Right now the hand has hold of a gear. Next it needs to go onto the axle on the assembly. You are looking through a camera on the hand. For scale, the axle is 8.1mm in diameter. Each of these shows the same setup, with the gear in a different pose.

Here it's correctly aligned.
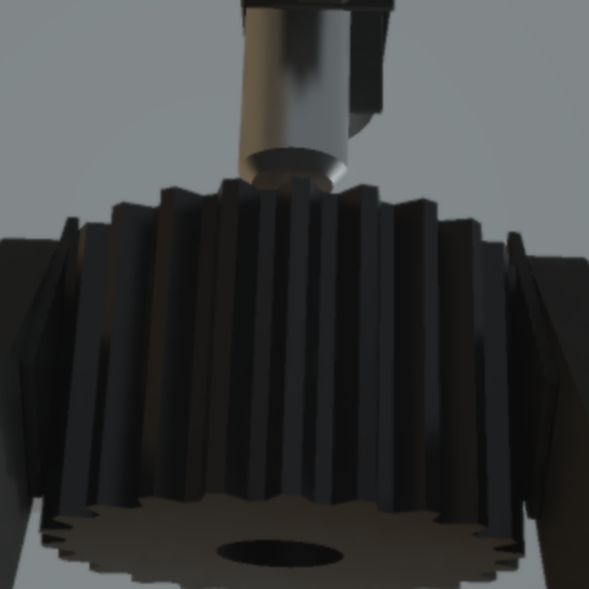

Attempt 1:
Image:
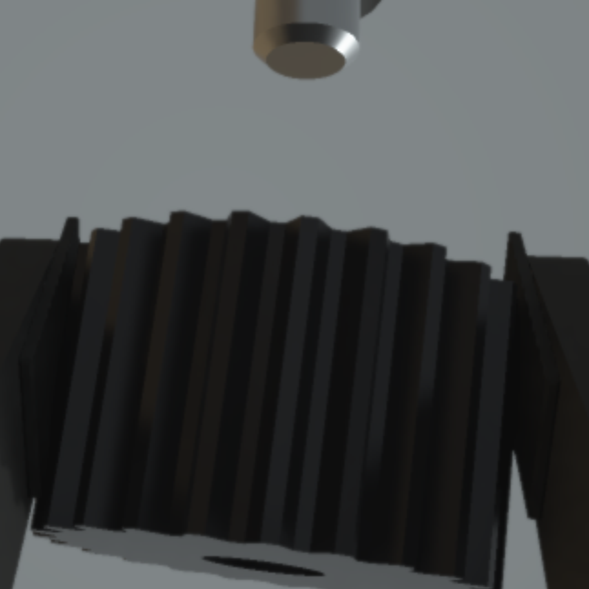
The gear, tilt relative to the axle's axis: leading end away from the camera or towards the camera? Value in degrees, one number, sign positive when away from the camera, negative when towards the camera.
-4
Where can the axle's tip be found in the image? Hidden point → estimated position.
[305, 61]
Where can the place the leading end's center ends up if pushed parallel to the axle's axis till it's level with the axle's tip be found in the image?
[305, 60]

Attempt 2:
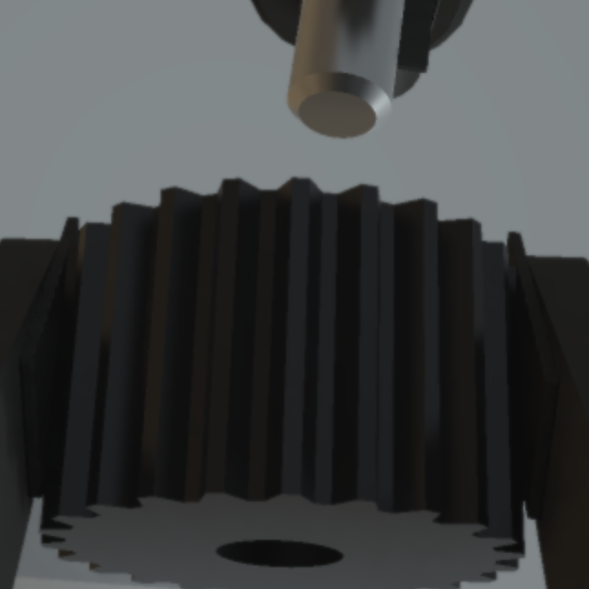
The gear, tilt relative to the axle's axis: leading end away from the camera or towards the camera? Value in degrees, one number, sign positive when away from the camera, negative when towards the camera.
-7
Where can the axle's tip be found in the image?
[337, 115]
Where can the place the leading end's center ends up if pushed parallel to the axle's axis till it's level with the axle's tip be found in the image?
[315, 107]

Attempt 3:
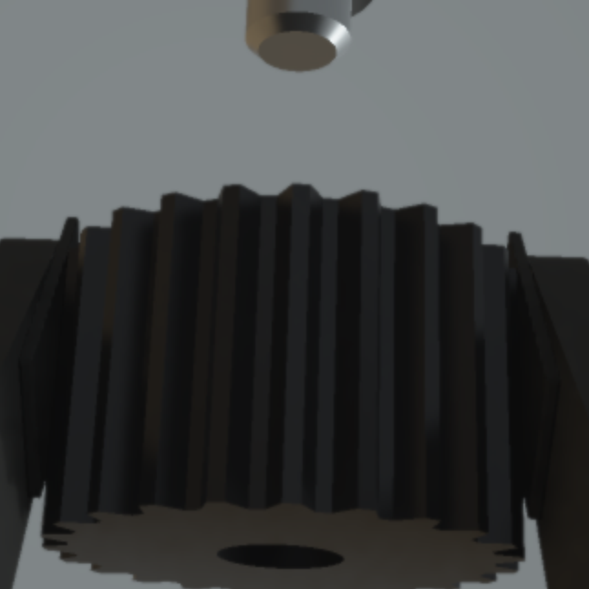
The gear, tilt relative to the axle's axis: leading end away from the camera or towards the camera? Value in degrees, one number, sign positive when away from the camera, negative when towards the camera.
0
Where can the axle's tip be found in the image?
[297, 51]
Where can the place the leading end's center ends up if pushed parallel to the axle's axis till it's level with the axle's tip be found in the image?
[297, 51]

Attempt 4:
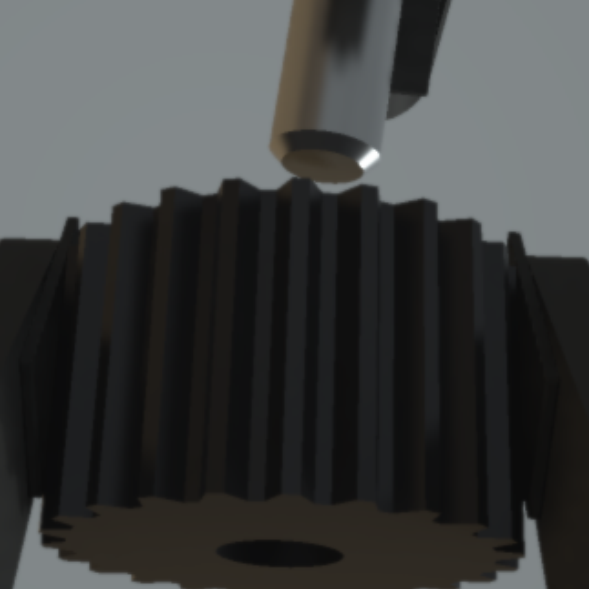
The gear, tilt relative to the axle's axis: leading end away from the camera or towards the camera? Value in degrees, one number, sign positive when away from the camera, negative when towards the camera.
+4
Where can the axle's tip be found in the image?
[322, 167]
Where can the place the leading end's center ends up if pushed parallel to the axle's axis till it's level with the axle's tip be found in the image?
[305, 172]

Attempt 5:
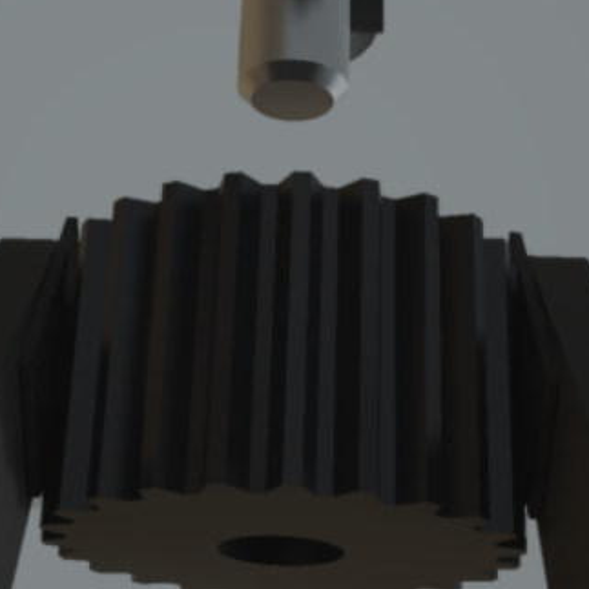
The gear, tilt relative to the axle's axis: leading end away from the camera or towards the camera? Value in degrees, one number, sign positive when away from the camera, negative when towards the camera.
+1
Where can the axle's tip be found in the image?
[292, 101]
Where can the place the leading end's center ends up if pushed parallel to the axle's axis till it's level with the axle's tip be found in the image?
[295, 127]

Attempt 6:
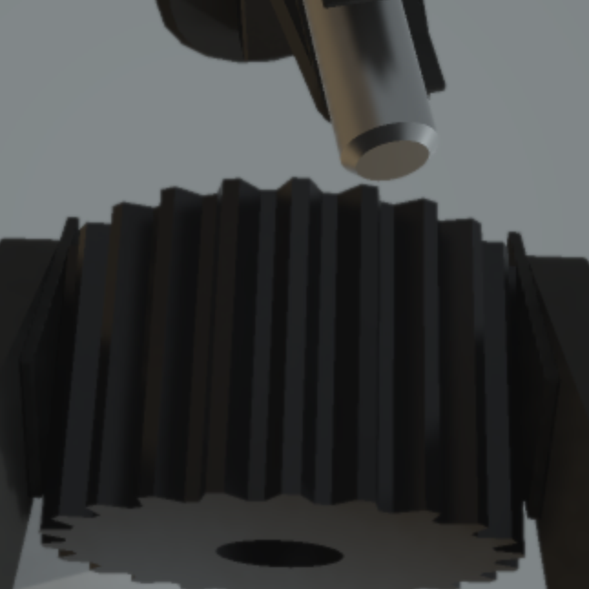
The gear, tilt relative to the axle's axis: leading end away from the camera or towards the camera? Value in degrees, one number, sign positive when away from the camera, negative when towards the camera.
-2
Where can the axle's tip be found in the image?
[392, 161]
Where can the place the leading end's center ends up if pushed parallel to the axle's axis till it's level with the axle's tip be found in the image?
[258, 129]
